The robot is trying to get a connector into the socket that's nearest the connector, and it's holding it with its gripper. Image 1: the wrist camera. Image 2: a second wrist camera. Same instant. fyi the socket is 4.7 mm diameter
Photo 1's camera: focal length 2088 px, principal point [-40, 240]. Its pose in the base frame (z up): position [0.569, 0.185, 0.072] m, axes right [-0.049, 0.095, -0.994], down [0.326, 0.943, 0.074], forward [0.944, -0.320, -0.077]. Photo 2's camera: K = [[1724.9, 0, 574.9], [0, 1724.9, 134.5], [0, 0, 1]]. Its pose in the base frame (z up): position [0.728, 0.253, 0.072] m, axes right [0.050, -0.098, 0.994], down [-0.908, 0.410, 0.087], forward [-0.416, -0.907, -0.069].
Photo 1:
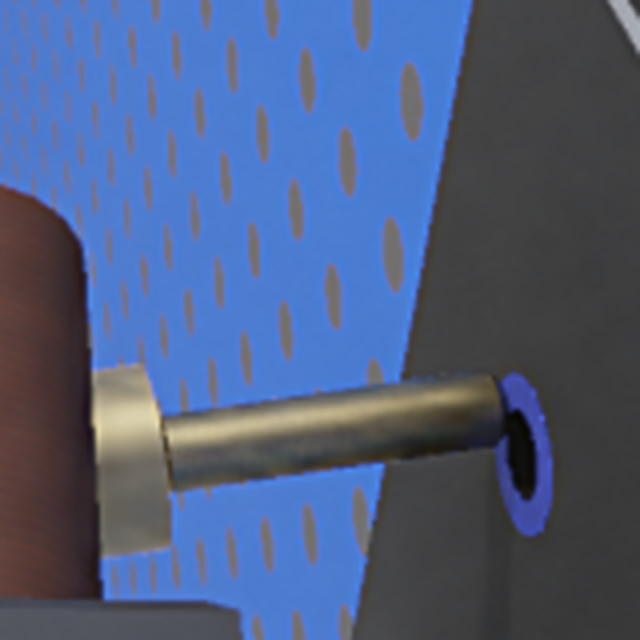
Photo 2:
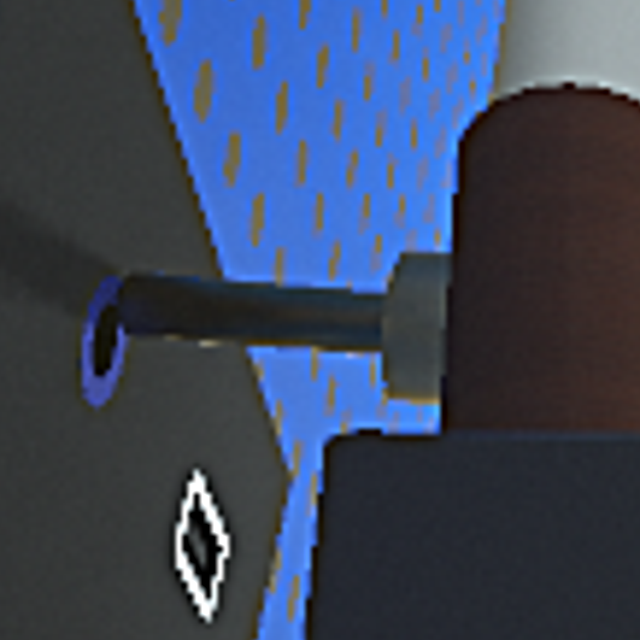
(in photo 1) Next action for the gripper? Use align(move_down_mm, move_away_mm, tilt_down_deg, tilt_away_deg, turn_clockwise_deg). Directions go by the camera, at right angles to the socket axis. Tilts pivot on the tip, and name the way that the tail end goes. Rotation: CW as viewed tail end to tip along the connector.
align(2.5, -1.6, -3, -2, 0)
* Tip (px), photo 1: [501, 406]
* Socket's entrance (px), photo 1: [522, 455]
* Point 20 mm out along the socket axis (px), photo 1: [127, 488]
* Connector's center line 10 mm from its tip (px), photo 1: [308, 434]
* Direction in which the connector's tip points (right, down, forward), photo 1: [0.99, -0.14, 0.05]
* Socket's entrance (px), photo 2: [104, 340]
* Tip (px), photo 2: [122, 303]
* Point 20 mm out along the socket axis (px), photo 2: [423, 371]
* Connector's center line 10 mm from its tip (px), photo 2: [275, 315]
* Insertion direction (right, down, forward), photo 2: [-0.99, -0.09, 0.07]
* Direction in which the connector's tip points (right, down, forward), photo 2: [-0.99, -0.06, 0.13]
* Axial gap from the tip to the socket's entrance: 0.2 mm
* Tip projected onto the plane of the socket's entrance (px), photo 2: [118, 303]
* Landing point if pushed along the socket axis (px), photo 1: [505, 405]
